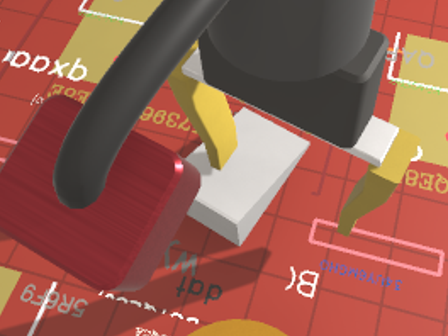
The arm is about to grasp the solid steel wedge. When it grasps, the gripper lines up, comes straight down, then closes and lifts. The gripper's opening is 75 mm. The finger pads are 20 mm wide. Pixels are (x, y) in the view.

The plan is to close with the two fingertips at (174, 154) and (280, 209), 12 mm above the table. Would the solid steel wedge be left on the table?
No
